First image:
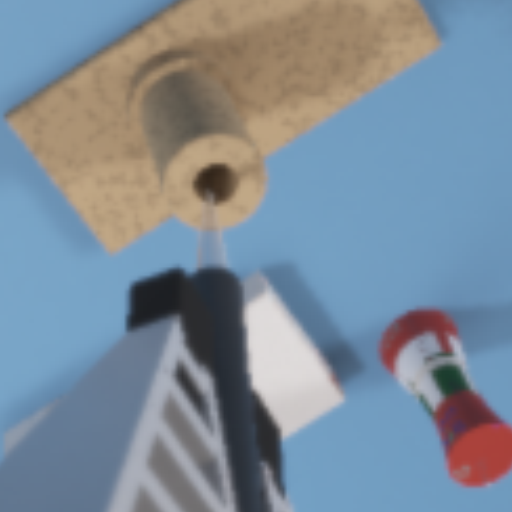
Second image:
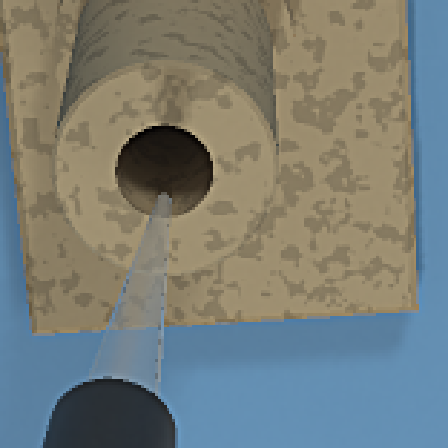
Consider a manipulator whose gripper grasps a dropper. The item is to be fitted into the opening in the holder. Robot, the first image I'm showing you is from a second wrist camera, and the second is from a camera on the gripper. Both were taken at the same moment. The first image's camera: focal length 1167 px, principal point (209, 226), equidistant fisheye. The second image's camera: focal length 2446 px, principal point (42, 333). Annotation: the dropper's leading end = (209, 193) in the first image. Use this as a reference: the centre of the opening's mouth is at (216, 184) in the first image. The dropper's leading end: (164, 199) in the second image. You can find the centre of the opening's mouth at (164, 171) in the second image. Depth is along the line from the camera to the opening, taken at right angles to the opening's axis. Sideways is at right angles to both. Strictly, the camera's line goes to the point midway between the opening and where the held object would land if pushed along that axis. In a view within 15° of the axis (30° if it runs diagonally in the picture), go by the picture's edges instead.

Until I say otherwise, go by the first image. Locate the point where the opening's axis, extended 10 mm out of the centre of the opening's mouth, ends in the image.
(227, 210)

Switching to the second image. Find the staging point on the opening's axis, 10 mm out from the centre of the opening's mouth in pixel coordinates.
(161, 216)

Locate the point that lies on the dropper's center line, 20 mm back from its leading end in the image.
(135, 330)

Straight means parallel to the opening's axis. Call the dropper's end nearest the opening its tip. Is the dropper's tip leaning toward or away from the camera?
It's leaning toward the camera.

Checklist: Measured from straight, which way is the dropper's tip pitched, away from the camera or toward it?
The tip is pitched 8° toward the camera.

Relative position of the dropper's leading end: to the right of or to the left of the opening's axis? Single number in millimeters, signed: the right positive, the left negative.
0.2

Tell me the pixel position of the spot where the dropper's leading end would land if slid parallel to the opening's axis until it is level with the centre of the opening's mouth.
(165, 192)

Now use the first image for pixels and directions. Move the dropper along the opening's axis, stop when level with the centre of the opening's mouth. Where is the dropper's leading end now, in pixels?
(207, 189)

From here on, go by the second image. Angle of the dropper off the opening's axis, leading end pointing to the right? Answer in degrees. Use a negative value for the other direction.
4

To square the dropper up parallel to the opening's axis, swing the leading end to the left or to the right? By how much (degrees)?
Left, 4 degrees

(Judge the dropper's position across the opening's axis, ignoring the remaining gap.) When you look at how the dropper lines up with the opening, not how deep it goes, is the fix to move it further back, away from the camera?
No

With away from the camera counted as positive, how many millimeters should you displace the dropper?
-1.7 mm

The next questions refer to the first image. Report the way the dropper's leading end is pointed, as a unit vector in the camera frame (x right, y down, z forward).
[-0.02, -0.44, 0.90]

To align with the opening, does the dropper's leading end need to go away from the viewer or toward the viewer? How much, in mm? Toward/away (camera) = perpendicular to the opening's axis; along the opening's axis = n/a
Toward, 0.3 mm

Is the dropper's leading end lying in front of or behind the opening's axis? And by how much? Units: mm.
Behind, 0.3 mm
